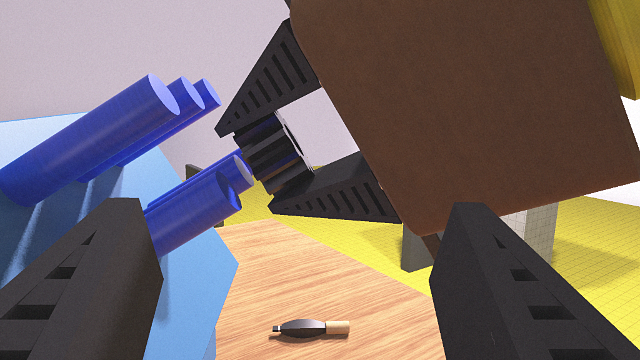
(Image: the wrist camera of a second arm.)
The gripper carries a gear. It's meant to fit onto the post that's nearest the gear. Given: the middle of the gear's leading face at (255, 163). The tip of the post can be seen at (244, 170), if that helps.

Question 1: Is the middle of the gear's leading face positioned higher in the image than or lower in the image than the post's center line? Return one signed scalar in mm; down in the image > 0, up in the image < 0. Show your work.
Leading end at (255, 163), post at (244, 170)
Gap along the axis ≈ 5.0 mm
Pushed straight on, it lands at (244, 170)
Its miss has a component of 0.1 px down in the image
Scale that way ≈ 2.68 px/mm
Offset = 0.1 / 2.68 = 0.0 mm
Answer: 0.0
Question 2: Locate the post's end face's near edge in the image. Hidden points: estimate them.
(240, 172)
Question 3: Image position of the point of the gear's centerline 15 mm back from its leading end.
(289, 142)
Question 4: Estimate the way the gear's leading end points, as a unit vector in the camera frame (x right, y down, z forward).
[-0.86, 0.51, 0.08]
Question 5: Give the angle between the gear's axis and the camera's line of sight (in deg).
79°
